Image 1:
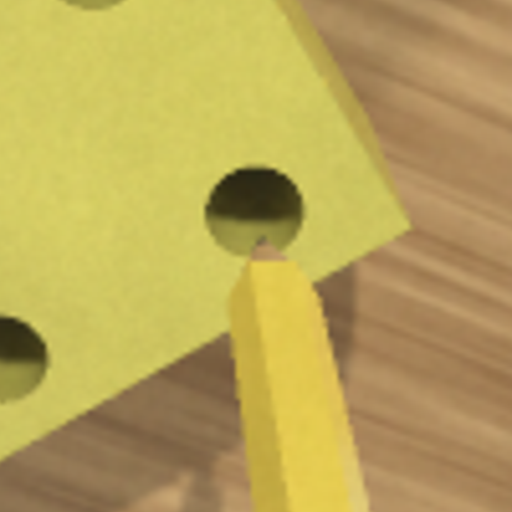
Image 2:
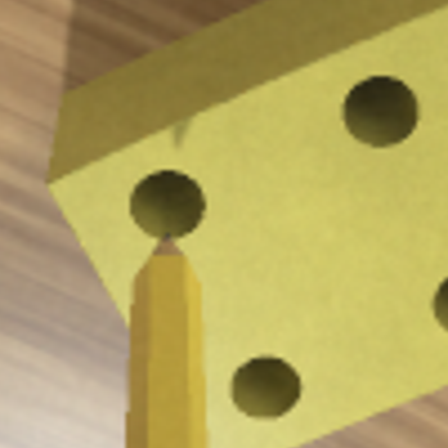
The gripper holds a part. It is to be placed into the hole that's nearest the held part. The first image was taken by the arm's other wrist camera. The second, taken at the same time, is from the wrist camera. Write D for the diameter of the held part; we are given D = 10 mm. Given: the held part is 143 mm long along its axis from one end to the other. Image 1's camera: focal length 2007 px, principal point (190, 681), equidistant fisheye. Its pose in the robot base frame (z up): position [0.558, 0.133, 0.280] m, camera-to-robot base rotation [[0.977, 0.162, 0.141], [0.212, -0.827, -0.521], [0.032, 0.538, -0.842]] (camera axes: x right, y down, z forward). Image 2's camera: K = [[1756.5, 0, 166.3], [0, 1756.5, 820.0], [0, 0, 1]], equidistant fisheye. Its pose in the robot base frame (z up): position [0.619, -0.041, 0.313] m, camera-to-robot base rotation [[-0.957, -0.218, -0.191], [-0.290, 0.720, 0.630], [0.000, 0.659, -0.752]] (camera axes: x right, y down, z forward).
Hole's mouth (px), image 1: (254, 212)
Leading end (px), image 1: (262, 241)
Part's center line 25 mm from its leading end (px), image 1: (277, 322)
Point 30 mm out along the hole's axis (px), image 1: (271, 303)
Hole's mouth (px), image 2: (167, 205)
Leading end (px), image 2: (166, 236)
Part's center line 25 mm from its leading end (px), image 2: (166, 303)
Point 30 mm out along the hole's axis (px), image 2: (167, 279)
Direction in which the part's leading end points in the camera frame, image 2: [0.00, -0.66, 0.75]
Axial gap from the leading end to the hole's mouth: 12.0 mm
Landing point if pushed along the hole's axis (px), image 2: (166, 208)
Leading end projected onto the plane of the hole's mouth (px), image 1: (255, 208)

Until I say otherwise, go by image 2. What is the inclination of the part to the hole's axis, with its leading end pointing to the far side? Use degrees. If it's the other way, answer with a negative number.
0

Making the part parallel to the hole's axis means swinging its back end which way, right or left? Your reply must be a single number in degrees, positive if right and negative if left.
0

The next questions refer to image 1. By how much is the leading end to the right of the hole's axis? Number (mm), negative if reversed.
0.2

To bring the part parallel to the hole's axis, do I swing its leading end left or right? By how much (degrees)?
0°
